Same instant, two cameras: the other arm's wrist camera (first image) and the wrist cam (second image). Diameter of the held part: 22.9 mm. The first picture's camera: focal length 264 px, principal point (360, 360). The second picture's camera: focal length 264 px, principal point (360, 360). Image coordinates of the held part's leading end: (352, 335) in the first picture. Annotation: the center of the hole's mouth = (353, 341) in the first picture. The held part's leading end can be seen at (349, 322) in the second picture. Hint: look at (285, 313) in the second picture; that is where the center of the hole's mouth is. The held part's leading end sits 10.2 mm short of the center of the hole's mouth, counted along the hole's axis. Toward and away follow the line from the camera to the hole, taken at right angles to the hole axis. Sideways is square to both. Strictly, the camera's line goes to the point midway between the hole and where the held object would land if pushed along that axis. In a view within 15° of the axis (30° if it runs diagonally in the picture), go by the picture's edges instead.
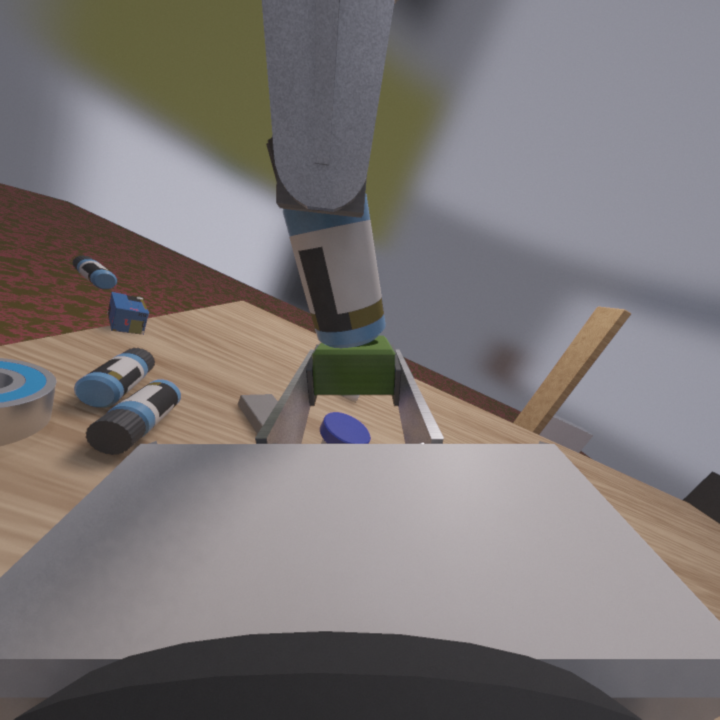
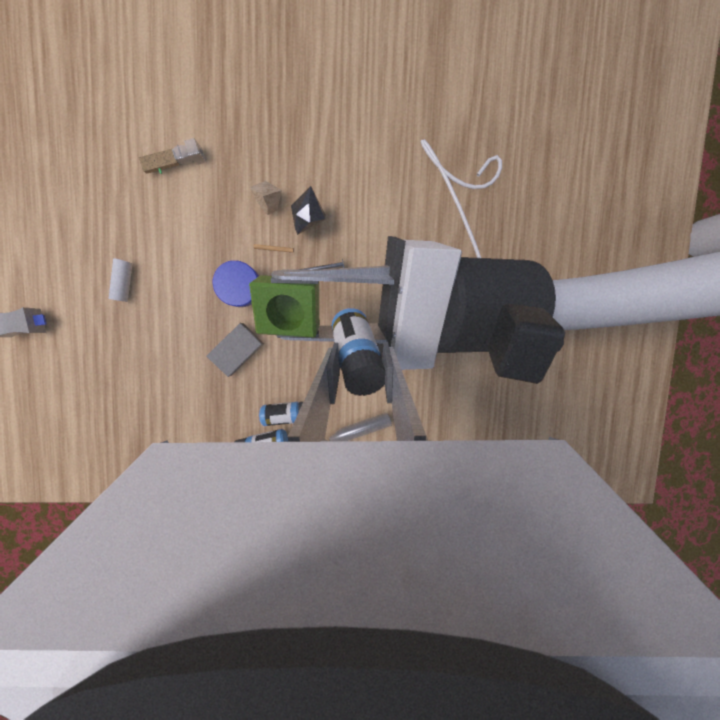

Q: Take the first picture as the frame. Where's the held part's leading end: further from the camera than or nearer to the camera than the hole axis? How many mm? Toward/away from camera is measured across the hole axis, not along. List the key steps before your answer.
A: The first picture: leading end at (352, 335), hole at (353, 341)
The second picture: leading end at (349, 322), hole at (285, 313)
Let g be the gap along the axis, d the offset away from the first picture's camera, and s the offset to the right in the first picture
s ≈ -0.4 mm
In the first picture it looks 2.1 mm out along the axis: 0.98 g + 0.18 d = 2.1
In the second picture it looks 34.8 mm across the axis (right is positive): -0.79 d - 0.61 s = 34.8
Solving: g = 10.2 mm, d = -43.7 mm
Answer: 43.7 mm nearer
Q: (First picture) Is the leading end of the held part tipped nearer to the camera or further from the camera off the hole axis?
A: further
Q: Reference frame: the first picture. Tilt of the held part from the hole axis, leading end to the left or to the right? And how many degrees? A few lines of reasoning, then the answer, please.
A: Leading end at (352, 335)
30 mm back along its center line: (332, 239)
If it were straight, that would be at (351, 238)
The difference has a component of 19.0 px to the left
At about 3.38 px/mm, that's 19.0 / 3.38 = 5.6 mm
Its tail end leans asin(5.6 / 30) = 11° that way, so its leading end points to the right
Answer: 11 deg right
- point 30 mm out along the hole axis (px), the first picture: (353, 279)
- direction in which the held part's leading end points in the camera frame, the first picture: [0.18, 0.88, 0.45]
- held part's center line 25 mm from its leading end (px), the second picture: (356, 346)
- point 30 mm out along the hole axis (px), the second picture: (271, 331)
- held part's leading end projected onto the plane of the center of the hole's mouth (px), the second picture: (349, 316)
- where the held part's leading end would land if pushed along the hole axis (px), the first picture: (352, 364)
